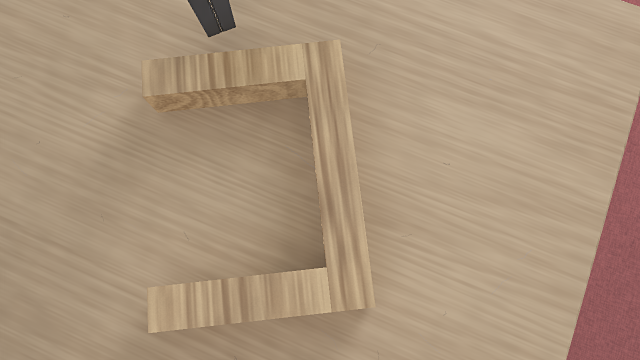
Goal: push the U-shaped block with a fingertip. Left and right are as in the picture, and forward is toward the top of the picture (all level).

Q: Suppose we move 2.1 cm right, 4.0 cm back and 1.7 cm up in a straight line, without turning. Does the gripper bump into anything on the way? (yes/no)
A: yes
